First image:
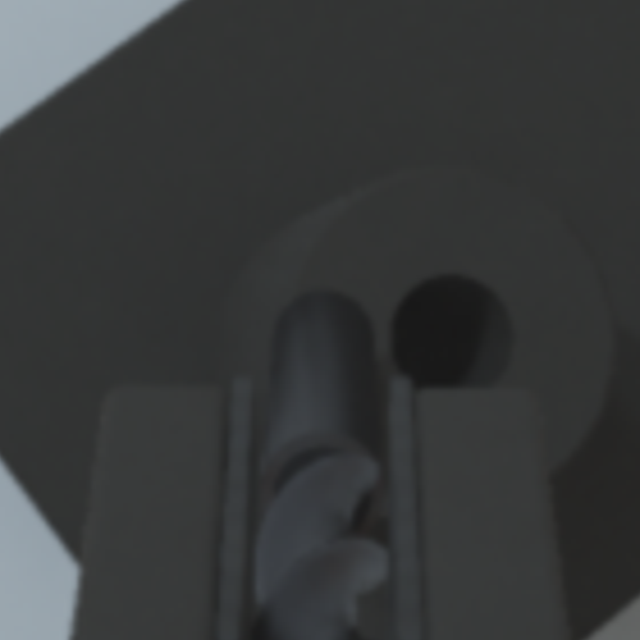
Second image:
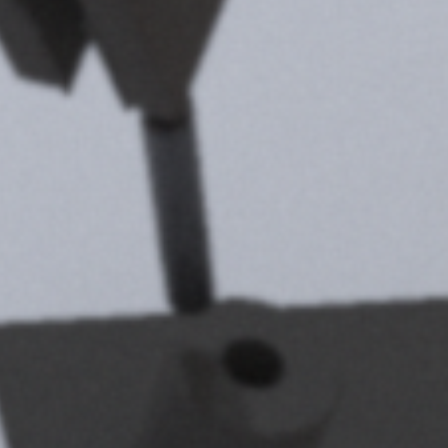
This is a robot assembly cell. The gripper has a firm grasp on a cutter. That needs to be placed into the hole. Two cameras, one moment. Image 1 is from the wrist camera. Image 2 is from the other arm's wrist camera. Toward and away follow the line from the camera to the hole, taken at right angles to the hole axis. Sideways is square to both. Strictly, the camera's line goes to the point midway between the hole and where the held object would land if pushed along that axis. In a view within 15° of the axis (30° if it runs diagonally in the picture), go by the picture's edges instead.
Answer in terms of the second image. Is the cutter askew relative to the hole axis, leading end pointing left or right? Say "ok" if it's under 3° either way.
Right
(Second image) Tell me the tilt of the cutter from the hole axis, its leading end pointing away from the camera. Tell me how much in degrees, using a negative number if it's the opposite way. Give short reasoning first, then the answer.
Leading end at (191, 297)
30 mm back along its center line: (169, 132)
If it were straight, that would be at (261, 95)
The difference has a component of 51.4 px toward the camera
At about 7.23 px/mm, that's 51.4 / 7.23 = 7.1 mm
Its rear end leans asin(7.1 / 30) = 14° that way, so its leading end points away from the camera
=> 14
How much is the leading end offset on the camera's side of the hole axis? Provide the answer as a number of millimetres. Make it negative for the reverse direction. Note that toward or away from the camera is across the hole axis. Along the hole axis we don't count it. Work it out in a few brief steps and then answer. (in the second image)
The second image: leading end at (191, 297), hole at (253, 363)
The first image: leading end at (323, 337), hole at (452, 338)
Let g be the gap along the axis, d the offset away from the second image's camera, and s the offset to the right in the second image
s ≈ -8.5 mm
In the second image it looks 4.2 mm out along the axis: 0.67 g + 0.74 d + 0.02 s = 4.2
In the first image it looks -1.7 mm across the axis (down is positive): -0.99 d + 0.12 s = -1.7
Solving: g = 5.8 mm, d = 0.7 mm
=> -0.7
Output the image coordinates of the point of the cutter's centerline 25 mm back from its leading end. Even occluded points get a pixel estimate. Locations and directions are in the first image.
(323, 449)
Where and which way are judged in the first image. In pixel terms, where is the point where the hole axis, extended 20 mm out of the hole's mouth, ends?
(549, 314)
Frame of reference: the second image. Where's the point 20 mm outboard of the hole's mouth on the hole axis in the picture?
(302, 238)
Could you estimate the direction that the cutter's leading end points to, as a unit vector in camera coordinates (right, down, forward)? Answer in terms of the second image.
[0.26, 0.50, 0.82]
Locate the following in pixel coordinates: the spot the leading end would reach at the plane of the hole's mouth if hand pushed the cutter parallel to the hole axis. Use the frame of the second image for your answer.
(178, 332)
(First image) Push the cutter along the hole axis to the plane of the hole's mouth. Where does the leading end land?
(301, 343)
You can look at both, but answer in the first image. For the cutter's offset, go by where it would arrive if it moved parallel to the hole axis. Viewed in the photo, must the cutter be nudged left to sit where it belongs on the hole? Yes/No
No
